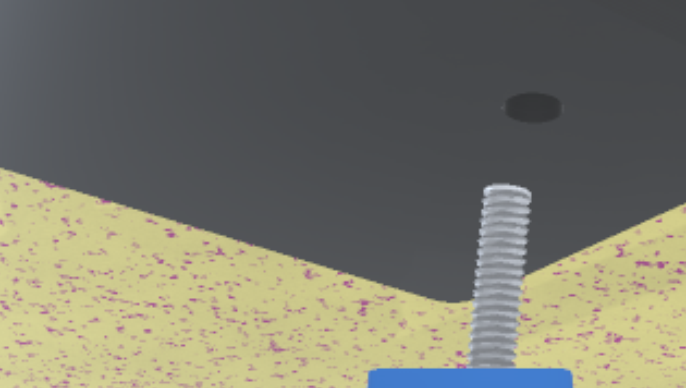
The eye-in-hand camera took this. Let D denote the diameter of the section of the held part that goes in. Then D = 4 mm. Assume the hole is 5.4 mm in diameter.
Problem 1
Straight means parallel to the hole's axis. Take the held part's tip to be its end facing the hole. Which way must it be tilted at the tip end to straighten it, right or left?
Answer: left
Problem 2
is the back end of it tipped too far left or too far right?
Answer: left
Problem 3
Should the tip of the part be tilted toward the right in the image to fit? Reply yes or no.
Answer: no
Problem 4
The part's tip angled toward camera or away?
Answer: toward
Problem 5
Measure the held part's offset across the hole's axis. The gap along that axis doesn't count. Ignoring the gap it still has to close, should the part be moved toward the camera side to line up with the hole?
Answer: No
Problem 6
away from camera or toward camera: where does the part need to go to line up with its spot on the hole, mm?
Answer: away from camera, 4.8 mm
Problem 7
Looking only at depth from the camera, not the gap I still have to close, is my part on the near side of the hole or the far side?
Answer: It's on the near side.
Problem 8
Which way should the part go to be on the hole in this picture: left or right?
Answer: right
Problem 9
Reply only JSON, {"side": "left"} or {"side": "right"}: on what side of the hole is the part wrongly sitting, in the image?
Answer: {"side": "left"}
